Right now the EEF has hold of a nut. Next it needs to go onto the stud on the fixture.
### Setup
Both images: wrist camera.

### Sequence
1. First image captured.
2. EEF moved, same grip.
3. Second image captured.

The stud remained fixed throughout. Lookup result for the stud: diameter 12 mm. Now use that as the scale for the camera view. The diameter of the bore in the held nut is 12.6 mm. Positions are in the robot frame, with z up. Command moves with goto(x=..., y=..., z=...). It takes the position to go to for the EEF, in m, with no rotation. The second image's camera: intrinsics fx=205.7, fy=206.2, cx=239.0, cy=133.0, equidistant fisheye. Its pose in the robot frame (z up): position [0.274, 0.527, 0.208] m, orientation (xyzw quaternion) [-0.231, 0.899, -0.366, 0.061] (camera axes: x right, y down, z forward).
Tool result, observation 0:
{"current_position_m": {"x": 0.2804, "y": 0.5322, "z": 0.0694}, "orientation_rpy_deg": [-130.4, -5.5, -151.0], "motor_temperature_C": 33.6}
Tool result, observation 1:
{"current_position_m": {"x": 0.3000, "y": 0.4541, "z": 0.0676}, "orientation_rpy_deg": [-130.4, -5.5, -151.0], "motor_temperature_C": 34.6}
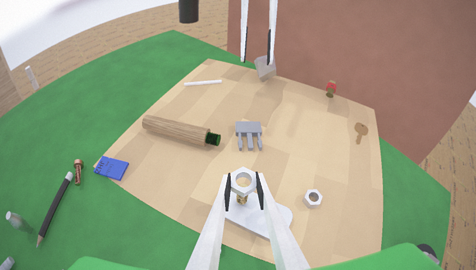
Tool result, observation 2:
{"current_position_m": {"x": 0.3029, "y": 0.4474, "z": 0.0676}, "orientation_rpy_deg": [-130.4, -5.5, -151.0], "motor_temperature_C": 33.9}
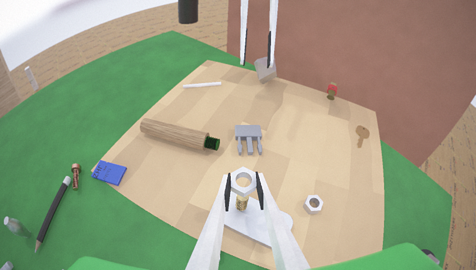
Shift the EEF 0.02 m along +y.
goto(x=0.3029, y=0.4674, z=0.0676)
